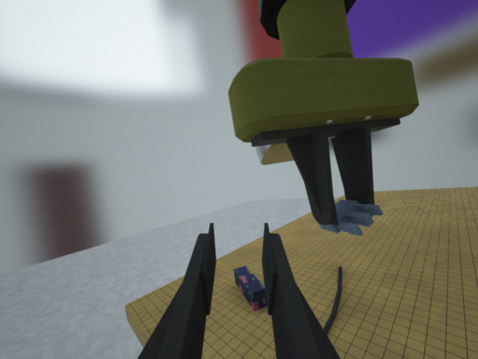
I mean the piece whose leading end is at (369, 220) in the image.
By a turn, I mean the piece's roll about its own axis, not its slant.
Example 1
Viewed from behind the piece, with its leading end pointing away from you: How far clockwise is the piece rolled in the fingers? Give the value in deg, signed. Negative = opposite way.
26
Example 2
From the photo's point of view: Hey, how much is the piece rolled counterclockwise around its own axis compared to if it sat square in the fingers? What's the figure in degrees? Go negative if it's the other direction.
26
